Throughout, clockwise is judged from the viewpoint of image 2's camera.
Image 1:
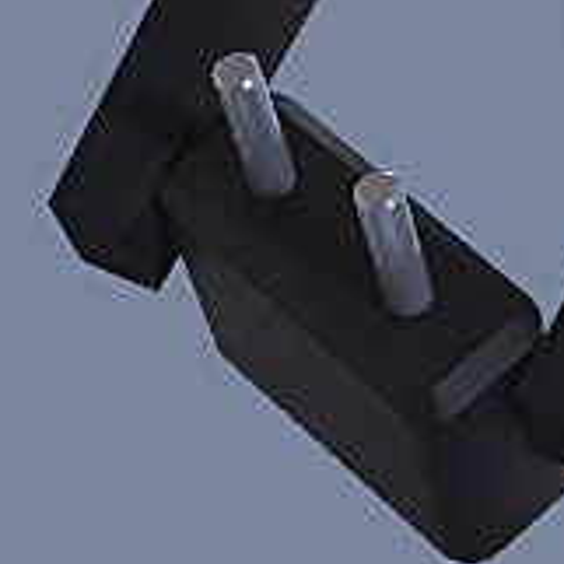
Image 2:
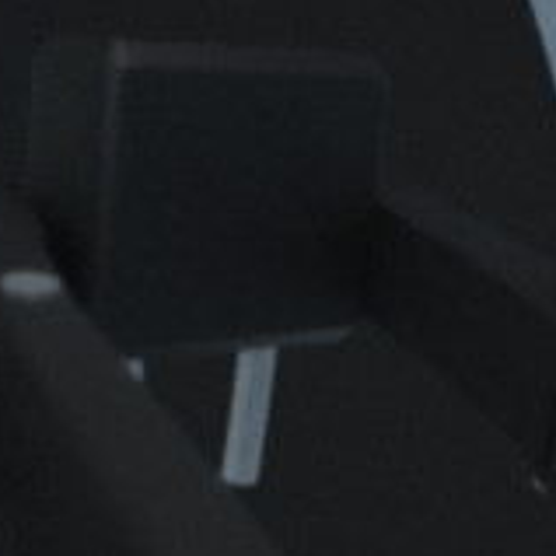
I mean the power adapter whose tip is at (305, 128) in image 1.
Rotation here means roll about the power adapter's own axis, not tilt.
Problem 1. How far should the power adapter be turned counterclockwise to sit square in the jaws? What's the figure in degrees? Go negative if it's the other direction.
-18
